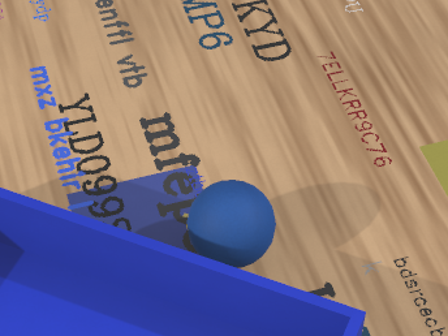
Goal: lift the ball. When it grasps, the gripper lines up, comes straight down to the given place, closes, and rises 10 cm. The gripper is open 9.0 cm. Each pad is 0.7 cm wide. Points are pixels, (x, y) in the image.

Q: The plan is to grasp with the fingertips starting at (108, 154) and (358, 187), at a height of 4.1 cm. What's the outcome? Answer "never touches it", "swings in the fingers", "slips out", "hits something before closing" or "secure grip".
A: never touches it
